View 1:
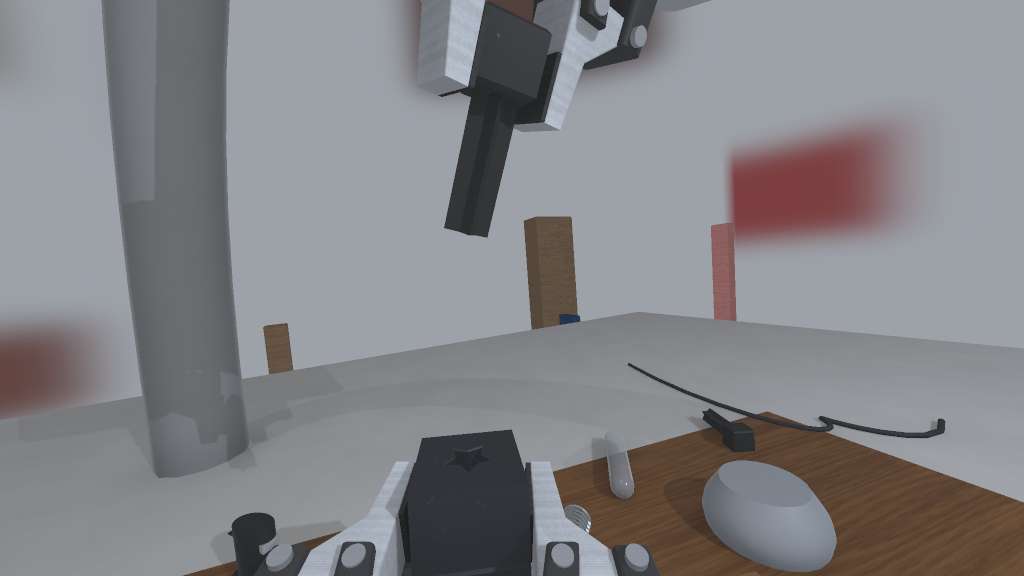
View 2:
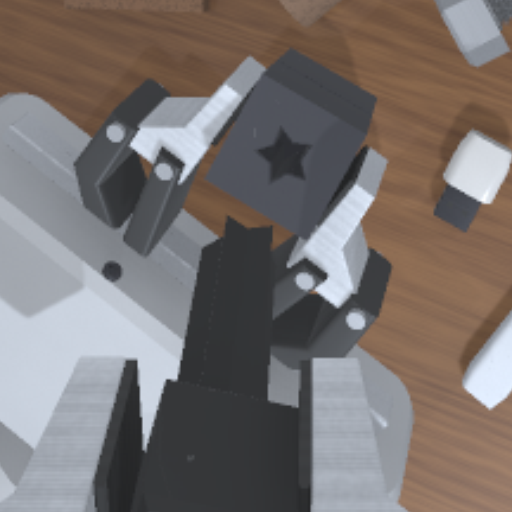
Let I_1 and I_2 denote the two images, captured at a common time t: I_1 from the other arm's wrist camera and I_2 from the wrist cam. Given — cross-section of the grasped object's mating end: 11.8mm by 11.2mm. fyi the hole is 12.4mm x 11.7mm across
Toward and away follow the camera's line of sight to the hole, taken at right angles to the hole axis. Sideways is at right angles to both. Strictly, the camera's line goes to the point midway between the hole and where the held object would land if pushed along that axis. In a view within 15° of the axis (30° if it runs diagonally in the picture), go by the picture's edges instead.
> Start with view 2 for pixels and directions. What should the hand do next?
Tilt the grasped object's rear end 15° to the left and 12° toward the viewer, pivoting on its tip. Roll it 12° clockwise, as seen from its rear end. Shift the grasped object 1.7 mm to the left and 3.8 mm away from the viewer. Then guide it straight in.
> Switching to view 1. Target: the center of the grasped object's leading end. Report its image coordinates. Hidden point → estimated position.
[464, 232]
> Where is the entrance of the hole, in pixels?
[468, 457]
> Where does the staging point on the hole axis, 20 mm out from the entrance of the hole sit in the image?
[464, 384]
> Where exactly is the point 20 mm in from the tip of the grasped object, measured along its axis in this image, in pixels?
[481, 154]
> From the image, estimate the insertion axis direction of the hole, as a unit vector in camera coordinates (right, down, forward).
[0.04, 1.00, 0.06]
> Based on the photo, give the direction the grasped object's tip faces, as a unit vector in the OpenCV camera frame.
[-0.25, 0.94, 0.23]
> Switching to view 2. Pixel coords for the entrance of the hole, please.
[284, 157]
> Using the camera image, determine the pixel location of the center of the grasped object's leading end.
[242, 246]
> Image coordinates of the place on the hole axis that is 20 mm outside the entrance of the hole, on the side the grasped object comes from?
[268, 183]
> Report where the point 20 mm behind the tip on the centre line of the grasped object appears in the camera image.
[229, 347]
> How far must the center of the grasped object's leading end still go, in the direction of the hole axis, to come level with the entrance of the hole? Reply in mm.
60.1 mm
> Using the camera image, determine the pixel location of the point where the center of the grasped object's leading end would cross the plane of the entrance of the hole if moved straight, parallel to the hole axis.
[299, 147]
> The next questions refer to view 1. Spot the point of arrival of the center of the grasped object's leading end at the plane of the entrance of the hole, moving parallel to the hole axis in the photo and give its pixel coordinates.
[474, 449]
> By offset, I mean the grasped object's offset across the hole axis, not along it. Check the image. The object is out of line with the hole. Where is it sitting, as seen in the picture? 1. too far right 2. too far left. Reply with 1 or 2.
1
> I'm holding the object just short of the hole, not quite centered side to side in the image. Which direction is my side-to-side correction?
Leftward.
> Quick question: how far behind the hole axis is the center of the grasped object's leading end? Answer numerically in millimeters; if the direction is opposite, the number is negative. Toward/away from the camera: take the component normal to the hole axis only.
3.7
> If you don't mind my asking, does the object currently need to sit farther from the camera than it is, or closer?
closer
